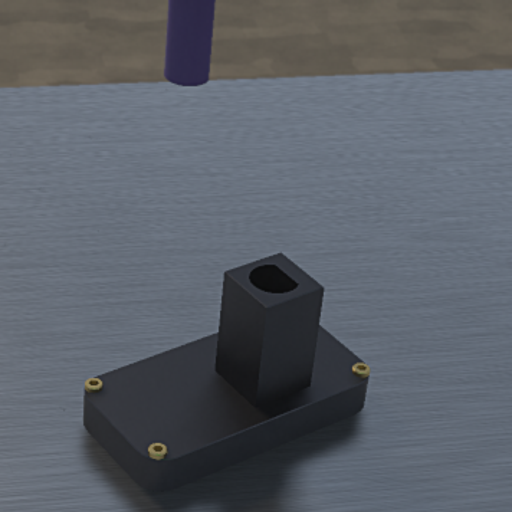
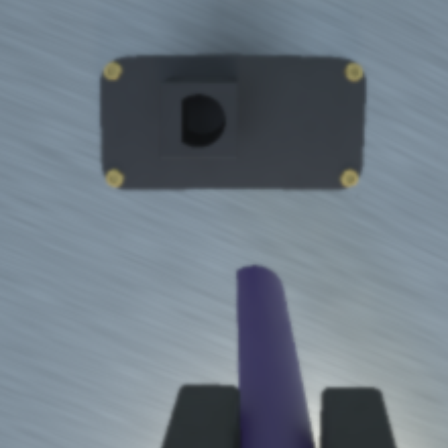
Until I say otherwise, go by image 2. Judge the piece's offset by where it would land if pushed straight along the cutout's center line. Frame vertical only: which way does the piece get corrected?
Toward the top
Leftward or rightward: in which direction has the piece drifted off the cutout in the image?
Rightward
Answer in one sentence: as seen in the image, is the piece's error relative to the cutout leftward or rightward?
Its error is rightward.
